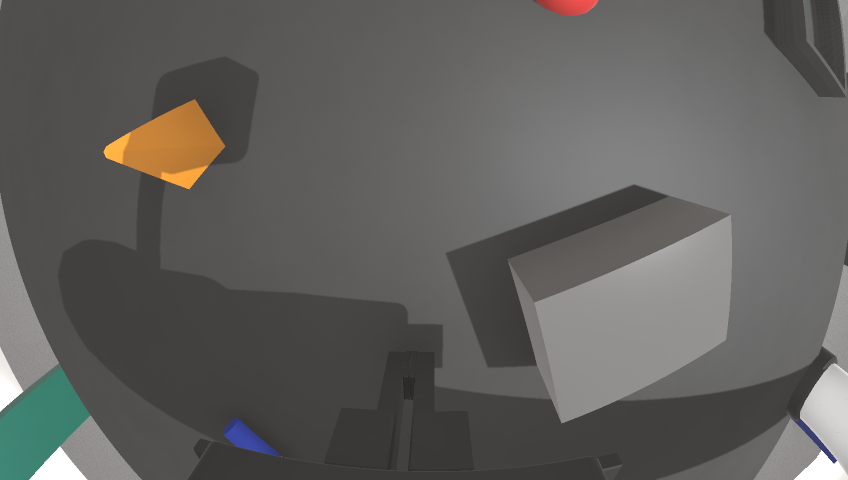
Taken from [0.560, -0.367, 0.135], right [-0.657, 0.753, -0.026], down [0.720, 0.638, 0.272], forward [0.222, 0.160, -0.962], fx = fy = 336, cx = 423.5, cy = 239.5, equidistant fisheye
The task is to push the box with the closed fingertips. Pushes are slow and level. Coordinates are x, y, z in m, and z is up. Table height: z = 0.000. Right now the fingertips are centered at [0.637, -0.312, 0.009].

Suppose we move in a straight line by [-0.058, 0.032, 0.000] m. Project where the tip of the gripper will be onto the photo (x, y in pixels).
[550, 318]

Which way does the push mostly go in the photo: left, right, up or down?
right

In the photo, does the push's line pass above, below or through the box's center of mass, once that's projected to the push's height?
Through it

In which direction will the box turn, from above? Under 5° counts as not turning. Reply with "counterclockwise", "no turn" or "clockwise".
no turn
